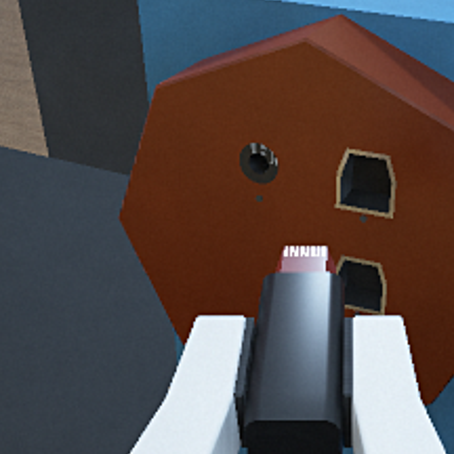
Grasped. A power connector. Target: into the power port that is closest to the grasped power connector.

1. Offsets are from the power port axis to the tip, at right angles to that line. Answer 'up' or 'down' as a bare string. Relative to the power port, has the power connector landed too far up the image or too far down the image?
down
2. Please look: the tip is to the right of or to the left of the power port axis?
left
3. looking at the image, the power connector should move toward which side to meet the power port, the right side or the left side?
the right side
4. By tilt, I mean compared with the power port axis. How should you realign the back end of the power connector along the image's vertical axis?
Tilt it up
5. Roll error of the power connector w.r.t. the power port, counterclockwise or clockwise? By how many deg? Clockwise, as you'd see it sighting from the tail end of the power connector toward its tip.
2° counterclockwise
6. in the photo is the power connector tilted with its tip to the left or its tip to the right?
left
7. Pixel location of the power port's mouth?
(366, 183)
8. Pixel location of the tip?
(306, 272)
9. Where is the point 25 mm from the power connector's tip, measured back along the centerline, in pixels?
(301, 345)
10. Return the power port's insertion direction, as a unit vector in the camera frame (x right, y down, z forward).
[0.31, -0.55, 0.77]
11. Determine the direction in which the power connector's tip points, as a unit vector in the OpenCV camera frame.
[0.00, -0.66, 0.75]
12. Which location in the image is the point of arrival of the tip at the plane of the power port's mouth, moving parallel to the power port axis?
(360, 200)
